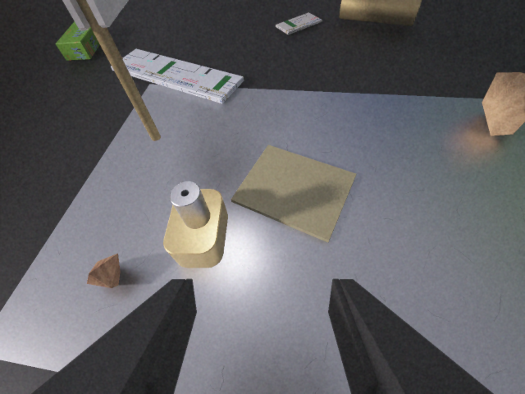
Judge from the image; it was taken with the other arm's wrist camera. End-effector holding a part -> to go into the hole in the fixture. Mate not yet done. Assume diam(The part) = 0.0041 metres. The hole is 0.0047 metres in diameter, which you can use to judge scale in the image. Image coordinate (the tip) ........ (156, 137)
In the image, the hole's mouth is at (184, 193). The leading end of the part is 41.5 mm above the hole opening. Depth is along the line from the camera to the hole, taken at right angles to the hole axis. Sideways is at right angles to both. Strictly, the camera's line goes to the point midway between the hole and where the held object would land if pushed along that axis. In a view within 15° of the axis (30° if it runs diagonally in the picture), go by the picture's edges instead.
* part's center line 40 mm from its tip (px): (105, 39)
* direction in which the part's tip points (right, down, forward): [0.06, 0.56, 0.83]
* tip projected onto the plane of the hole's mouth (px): (184, 193)
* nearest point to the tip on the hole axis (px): (156, 137)
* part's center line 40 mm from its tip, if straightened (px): (105, 39)
